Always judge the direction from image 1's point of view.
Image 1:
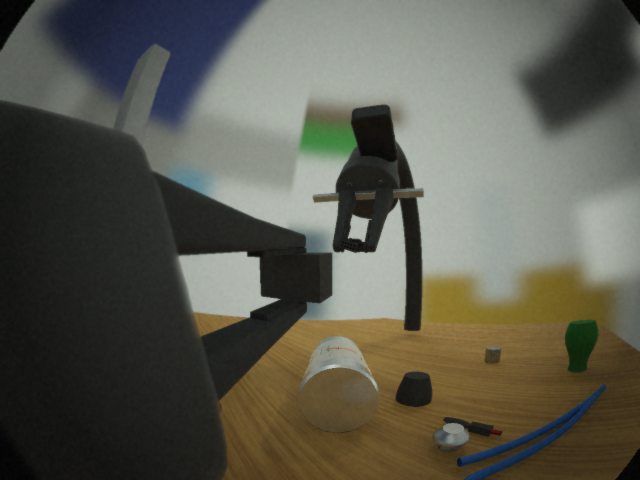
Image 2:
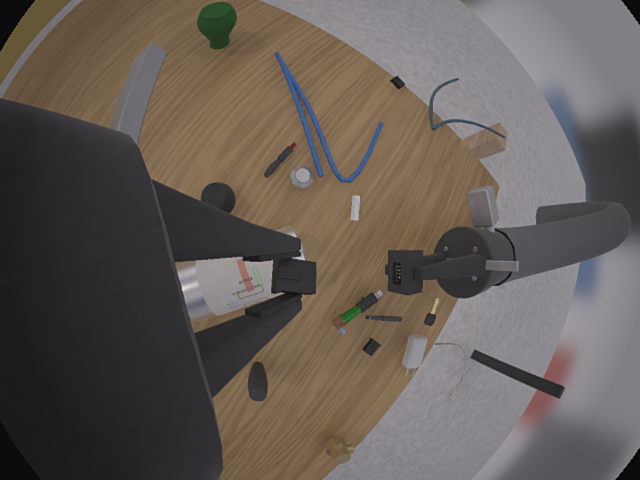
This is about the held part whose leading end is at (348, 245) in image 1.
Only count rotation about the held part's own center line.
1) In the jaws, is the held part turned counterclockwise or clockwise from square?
clockwise
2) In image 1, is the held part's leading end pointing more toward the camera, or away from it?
toward
